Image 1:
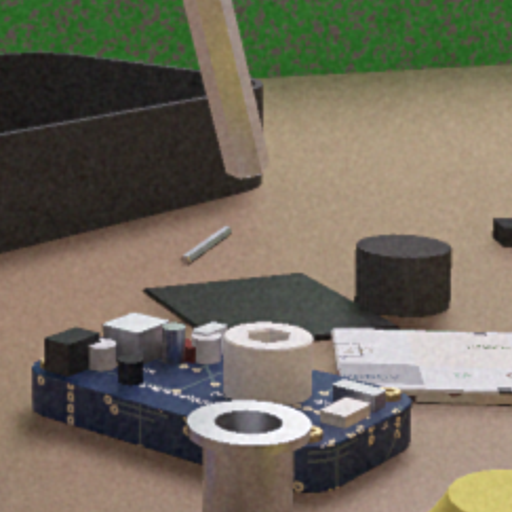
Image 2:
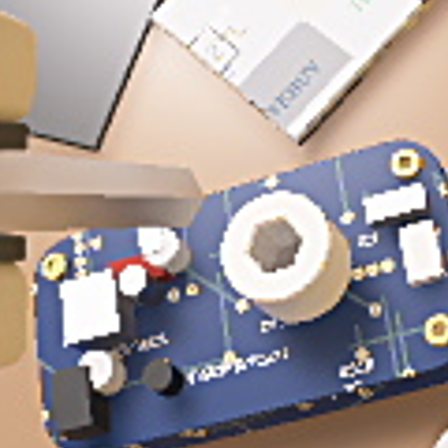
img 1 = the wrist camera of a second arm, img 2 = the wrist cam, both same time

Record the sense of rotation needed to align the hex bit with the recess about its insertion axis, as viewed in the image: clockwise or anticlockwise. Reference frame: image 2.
anticlockwise

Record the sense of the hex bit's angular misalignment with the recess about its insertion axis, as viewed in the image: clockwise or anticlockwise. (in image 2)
clockwise

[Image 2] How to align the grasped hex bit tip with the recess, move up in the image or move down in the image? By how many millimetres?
up, 5.1 mm

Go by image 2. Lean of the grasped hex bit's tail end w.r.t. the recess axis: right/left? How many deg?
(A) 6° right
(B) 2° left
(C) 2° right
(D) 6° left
C

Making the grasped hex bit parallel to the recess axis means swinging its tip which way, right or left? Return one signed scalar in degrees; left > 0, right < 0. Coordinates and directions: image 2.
-2

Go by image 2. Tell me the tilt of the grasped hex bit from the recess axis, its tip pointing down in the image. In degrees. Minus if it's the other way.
-21

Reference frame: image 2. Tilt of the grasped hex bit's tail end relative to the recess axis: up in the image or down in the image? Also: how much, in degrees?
down, 21°

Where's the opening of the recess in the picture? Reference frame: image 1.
(268, 335)

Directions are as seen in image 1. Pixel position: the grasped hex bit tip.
(248, 169)

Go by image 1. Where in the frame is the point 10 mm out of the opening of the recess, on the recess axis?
(268, 286)

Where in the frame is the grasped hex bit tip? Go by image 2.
(175, 196)

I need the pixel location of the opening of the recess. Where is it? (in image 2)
(274, 245)

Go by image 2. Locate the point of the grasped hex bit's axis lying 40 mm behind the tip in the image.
(34, 193)

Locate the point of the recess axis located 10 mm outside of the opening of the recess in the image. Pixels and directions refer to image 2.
(250, 223)

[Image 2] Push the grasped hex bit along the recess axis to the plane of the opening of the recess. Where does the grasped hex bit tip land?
(267, 277)

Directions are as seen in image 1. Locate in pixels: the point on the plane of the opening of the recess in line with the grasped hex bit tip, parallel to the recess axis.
(246, 339)

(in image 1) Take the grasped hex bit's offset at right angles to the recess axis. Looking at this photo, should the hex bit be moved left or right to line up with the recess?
It should be moved right.

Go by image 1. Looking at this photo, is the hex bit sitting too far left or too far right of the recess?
It's sitting too far left.
